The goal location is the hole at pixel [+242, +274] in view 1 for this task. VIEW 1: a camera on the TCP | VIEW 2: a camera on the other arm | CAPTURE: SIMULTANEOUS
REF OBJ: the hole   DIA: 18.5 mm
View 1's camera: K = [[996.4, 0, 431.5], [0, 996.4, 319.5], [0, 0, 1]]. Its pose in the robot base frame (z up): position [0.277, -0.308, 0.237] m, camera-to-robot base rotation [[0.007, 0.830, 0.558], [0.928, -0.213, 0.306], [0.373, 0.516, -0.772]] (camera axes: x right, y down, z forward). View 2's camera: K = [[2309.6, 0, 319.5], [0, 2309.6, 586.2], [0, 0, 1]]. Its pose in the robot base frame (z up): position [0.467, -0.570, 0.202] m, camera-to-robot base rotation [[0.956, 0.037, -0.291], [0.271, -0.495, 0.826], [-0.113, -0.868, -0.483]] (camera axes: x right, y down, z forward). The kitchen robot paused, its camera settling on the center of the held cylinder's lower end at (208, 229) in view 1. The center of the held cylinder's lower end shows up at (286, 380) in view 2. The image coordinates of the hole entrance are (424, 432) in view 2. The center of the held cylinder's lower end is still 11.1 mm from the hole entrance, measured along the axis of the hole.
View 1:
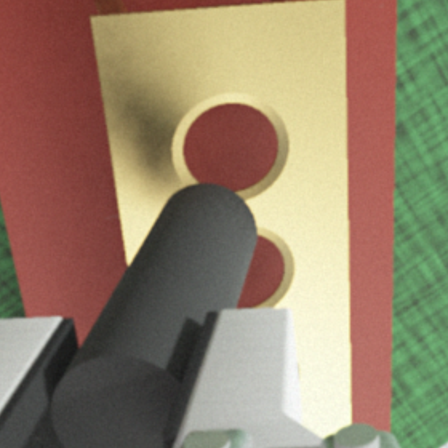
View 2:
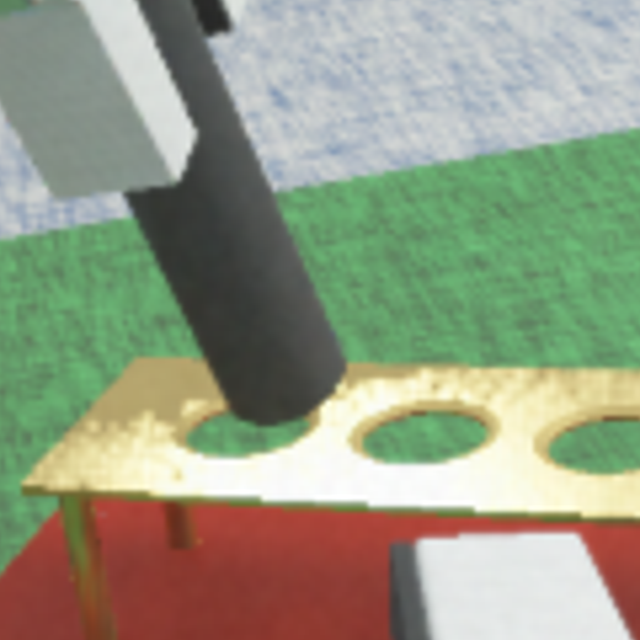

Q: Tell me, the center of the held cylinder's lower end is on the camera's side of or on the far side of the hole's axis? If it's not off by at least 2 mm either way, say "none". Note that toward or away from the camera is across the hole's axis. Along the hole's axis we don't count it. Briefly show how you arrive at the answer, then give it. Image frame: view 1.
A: View 1: tip at (208, 229), hole at (242, 274)
View 2: tip at (286, 380), hole at (424, 432)
Let g be the gap along the axis, d the offset away from view 1's camera, and s the offset to the right in view 1
s ≈ -2.3 mm
In view 1 it looks -10.1 mm out along the axis: 0.53 g + 0.85 d + 0.01 s = -10.1
In view 2 it looks 9.3 mm out along the axis: 0.9 g - 0.01 d + 0.43 s = 9.3
Solving: g = 11.2 mm, d = -18.9 mm
So: camera's side
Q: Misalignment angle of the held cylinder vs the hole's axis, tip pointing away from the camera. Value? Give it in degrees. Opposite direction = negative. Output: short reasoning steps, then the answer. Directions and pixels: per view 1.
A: Tip at (208, 229)
50 mm back along its center line: (151, 357)
If it were straight, that would be at (276, 380)
The difference has a component of 59.4 px towards the camera
At about 5.62 px/mm, that's 59.4 / 5.62 = 10.6 mm
Its tail end leans asin(10.6 / 50) = 12° that way, so its tip points away from the camera
So: 12
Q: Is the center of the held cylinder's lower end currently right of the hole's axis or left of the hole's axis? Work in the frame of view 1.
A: left
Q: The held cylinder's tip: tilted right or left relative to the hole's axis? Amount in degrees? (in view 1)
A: 17° right
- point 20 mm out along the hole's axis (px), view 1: (265, 324)
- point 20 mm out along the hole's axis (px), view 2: (411, 303)
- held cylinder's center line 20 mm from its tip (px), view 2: (237, 275)
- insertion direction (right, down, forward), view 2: [0.11, 0.87, 0.48]
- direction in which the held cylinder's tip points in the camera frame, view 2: [0.32, 0.65, 0.68]
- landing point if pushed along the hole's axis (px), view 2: (295, 451)
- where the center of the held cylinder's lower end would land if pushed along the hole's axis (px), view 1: (197, 204)
